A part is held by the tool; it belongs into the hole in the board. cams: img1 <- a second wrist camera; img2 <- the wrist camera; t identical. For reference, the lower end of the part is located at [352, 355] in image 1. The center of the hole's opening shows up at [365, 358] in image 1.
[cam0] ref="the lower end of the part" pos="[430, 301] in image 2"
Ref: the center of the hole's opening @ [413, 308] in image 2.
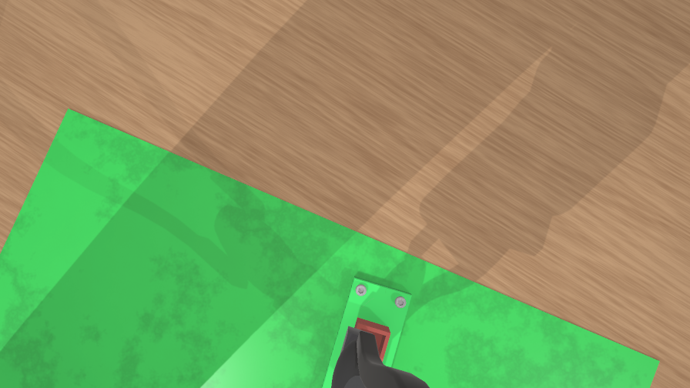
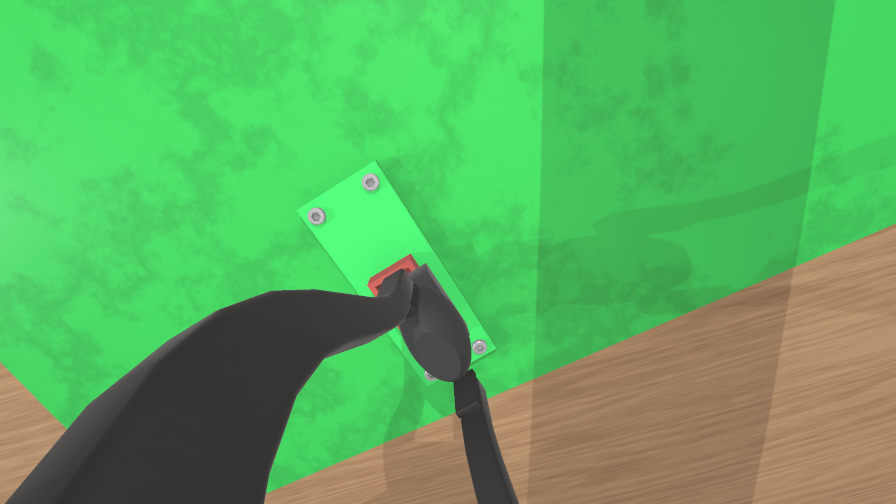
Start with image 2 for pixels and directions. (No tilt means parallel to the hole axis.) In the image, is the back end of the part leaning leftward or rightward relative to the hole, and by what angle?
Rightward, 2°
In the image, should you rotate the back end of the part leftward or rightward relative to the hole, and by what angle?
Leftward, 2°
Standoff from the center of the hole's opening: 1.5 mm
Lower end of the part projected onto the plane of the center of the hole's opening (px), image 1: [352, 354]
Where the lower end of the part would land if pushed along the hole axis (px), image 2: [430, 299]
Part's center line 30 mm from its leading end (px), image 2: [437, 345]
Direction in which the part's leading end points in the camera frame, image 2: [-0.11, -0.31, 0.95]
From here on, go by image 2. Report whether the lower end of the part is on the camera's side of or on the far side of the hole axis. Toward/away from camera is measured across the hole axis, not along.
Camera's side
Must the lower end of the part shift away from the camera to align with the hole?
Yes
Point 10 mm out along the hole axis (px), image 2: [412, 321]
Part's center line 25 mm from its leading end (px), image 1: [353, 382]
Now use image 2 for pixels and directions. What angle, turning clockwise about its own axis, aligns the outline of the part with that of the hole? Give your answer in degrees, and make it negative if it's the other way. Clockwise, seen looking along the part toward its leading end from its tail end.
0
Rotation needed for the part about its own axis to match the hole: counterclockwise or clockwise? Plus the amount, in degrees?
0°
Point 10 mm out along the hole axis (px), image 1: [366, 369]
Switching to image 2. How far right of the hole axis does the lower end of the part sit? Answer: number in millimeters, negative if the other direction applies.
6.5
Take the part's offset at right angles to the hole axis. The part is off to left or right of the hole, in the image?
Right
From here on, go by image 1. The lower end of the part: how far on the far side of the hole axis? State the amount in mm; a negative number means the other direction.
-3.0
